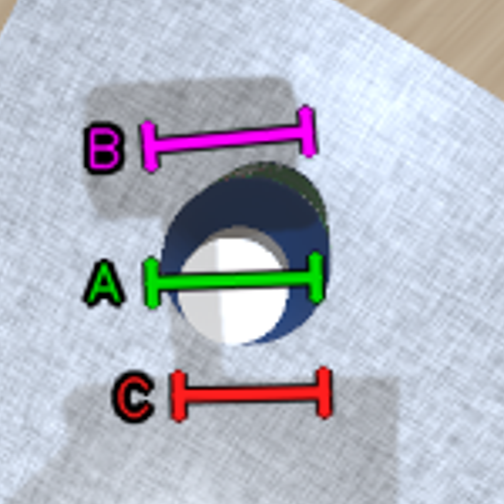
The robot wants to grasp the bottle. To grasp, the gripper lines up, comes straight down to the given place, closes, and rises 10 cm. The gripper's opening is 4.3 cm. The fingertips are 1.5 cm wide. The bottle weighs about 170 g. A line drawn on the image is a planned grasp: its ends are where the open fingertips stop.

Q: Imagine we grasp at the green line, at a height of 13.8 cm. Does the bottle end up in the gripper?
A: Yes
